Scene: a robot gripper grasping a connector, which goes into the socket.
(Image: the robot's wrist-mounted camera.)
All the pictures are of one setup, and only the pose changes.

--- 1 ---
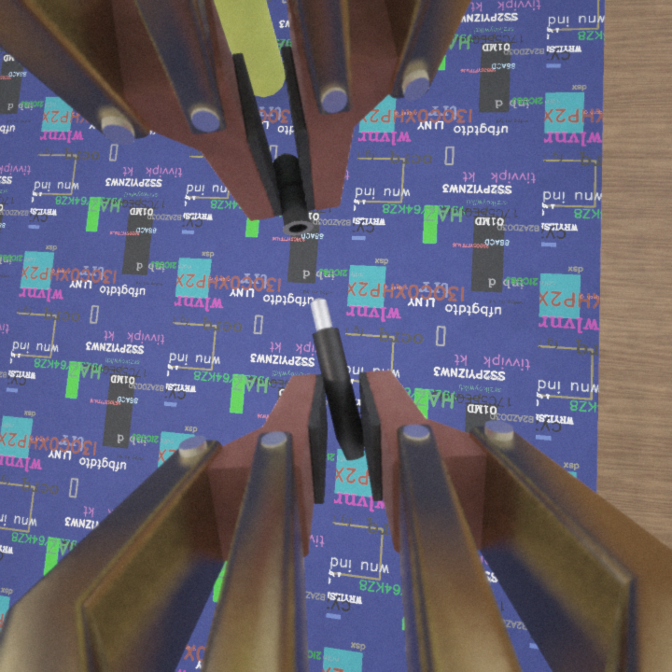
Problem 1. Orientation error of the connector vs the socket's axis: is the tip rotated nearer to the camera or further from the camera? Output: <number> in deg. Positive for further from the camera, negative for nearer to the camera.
5.0
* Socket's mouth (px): x=298, y=228

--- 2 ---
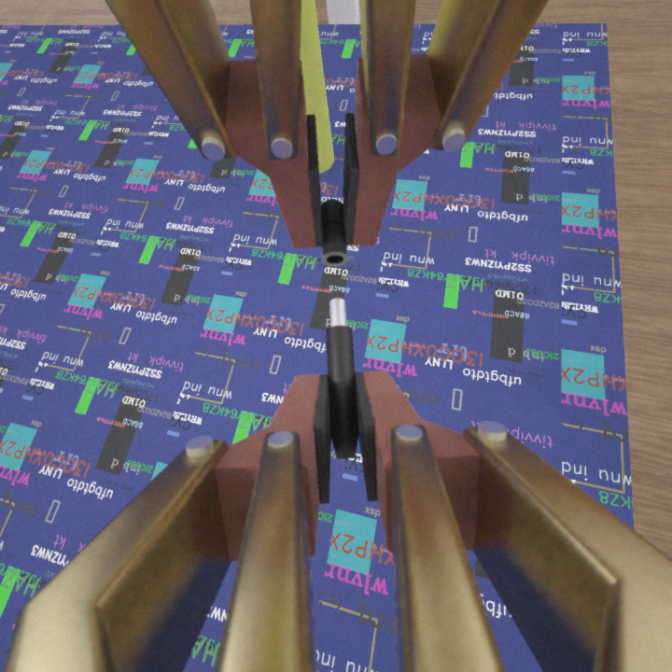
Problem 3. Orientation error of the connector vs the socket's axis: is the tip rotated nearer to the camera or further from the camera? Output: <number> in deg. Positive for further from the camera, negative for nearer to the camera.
0.0
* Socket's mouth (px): x=335, y=259

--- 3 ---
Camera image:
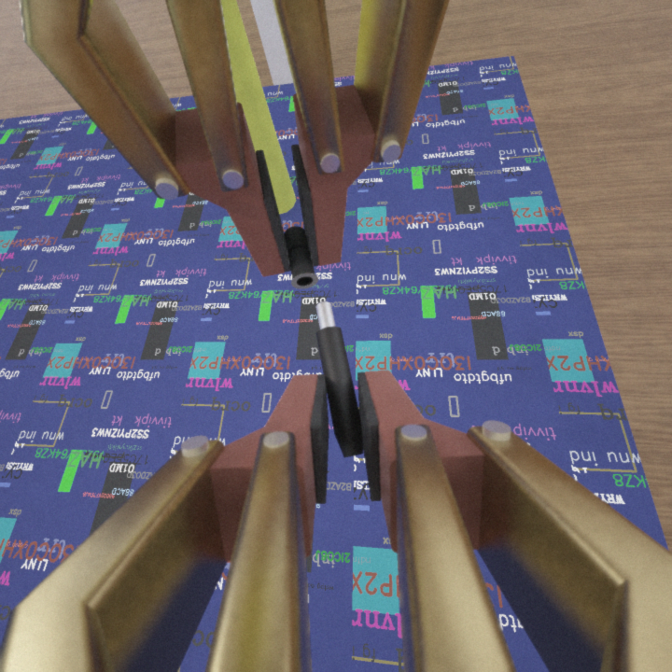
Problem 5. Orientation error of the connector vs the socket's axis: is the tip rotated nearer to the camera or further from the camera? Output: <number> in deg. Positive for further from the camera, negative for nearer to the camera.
-1.0
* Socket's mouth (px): x=304, y=281

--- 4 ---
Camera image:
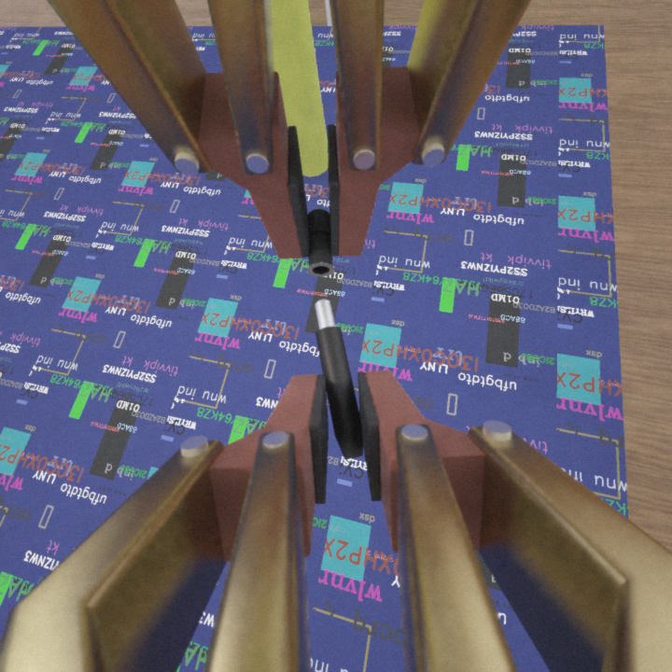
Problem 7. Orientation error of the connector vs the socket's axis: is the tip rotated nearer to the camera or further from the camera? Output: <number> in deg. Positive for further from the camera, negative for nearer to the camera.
0.0
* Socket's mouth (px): x=321, y=270
